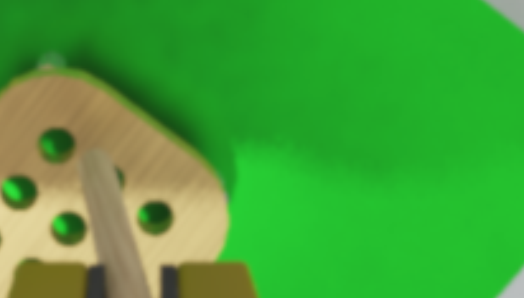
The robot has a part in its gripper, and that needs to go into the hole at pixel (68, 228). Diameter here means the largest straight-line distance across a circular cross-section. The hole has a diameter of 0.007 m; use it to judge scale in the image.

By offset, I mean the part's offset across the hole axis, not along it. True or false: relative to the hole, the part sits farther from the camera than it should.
False

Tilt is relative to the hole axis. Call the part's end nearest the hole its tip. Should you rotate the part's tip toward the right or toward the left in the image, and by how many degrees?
Toward the right, 7°

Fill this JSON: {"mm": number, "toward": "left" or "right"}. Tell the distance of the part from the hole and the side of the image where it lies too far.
{"mm": 3.3, "toward": "right"}
